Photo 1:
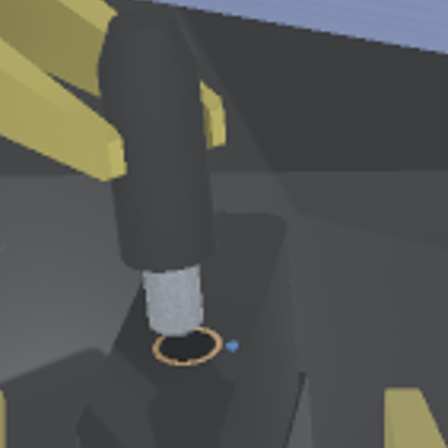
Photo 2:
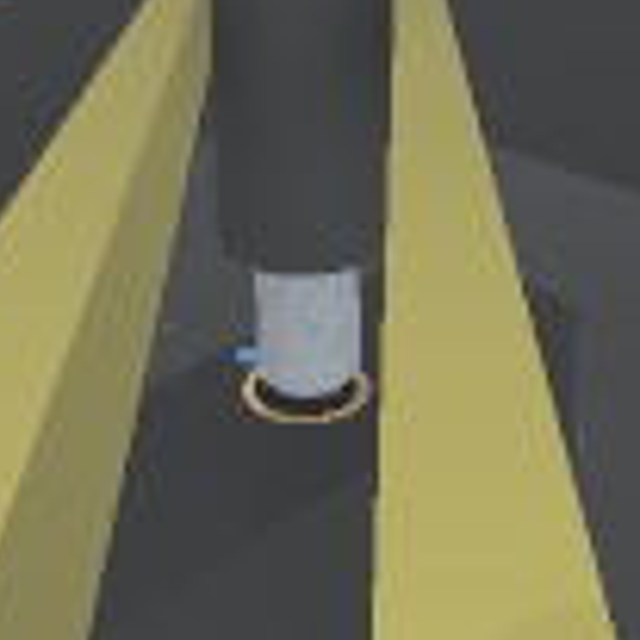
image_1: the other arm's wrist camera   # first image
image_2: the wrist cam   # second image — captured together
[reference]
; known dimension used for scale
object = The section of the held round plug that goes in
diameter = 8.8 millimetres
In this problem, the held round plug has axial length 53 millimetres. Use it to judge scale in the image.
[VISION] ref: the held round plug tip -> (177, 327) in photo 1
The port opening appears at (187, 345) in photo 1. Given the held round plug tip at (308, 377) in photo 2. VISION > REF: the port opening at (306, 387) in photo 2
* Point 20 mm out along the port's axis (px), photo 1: (176, 237)
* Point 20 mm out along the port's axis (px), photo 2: (309, 170)
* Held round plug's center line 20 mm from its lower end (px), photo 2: (306, 161)
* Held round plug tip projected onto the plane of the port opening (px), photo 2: (308, 403)
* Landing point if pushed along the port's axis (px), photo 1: (178, 340)

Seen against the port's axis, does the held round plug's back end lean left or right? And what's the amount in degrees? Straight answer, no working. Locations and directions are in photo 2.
1.2° left

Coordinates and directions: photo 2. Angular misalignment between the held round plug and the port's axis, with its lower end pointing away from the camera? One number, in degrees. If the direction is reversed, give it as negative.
3.1

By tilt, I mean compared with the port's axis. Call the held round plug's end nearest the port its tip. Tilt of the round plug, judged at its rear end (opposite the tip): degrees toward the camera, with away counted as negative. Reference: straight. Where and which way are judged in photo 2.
3.1°

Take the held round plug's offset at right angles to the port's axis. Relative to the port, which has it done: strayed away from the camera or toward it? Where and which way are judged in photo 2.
toward

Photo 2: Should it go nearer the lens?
No
